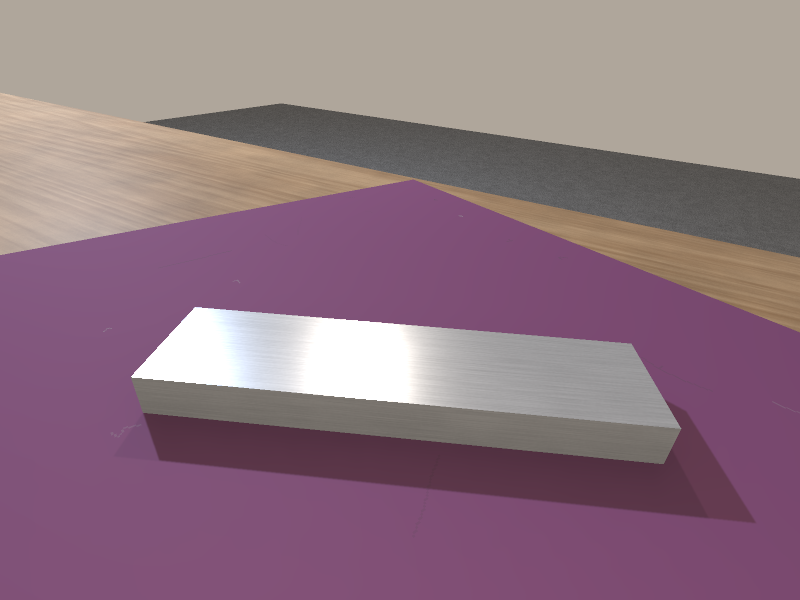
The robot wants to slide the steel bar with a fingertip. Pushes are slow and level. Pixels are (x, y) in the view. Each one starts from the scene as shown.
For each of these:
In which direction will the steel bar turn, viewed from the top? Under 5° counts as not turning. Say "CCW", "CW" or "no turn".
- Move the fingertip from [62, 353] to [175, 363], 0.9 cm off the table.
no turn
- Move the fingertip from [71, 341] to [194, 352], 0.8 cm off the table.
no turn
